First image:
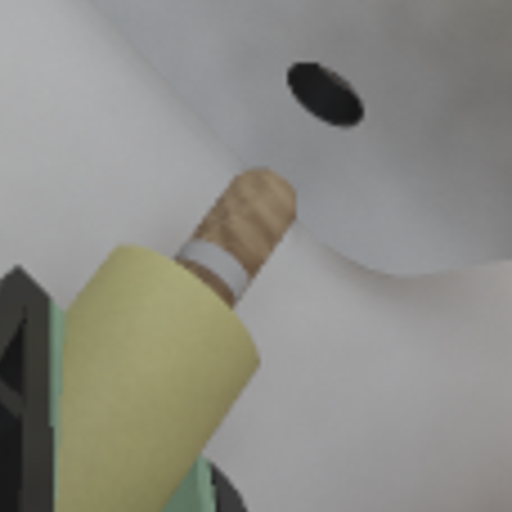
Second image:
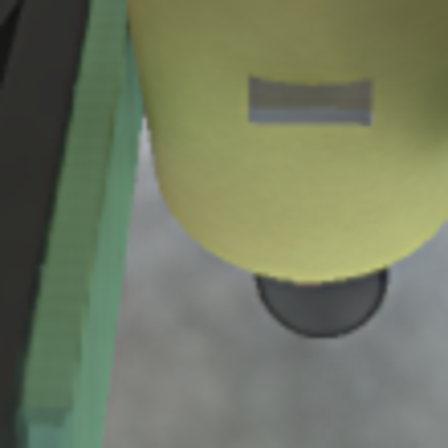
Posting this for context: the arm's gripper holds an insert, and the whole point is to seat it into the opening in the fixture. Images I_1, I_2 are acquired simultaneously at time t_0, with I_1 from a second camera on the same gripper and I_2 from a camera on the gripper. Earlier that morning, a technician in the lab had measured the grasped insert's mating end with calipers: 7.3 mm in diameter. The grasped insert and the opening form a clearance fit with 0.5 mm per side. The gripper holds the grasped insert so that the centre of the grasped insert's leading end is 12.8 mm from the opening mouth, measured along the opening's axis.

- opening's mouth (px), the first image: (324, 95)
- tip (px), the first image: (272, 187)
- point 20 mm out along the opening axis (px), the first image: (216, 232)
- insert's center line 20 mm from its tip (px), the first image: (162, 339)
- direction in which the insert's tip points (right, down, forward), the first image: [0.56, -0.68, 0.46]
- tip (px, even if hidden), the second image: (309, 231)
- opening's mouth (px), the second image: (322, 270)
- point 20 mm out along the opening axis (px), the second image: (330, 172)
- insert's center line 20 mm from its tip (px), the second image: (310, 136)
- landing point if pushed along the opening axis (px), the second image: (305, 291)
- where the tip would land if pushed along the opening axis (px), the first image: (340, 100)

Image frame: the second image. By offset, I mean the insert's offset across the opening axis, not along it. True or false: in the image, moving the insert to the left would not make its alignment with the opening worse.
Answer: False

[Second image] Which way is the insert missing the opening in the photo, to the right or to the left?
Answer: It's missing it to the left.

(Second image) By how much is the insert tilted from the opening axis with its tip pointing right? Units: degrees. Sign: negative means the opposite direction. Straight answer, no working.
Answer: 1

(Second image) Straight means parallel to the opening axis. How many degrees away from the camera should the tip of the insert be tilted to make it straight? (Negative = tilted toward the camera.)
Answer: -3°

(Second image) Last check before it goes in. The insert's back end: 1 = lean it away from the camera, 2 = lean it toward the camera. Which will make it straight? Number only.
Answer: 1

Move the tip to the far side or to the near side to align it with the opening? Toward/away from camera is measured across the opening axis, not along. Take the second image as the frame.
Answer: far side

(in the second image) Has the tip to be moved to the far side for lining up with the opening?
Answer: yes

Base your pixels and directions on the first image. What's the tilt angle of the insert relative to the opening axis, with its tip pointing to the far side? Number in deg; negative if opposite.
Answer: 2

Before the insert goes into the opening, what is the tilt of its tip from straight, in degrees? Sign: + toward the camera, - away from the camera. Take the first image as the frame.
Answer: -2°

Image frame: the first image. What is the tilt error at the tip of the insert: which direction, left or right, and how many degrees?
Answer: Left, 2°

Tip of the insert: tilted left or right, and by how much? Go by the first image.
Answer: Left by 2°

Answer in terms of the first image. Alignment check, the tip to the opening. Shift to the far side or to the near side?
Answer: far side

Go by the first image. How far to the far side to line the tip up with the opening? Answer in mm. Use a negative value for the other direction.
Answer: 1
